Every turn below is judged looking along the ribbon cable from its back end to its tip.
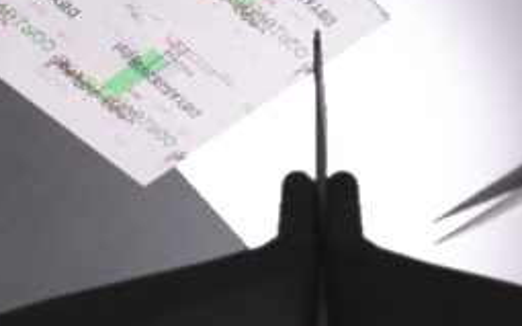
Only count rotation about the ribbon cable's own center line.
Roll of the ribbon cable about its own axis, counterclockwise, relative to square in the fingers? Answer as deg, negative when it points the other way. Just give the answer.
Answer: 4
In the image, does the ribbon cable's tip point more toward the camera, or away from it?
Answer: away
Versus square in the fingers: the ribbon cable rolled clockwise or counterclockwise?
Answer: counterclockwise
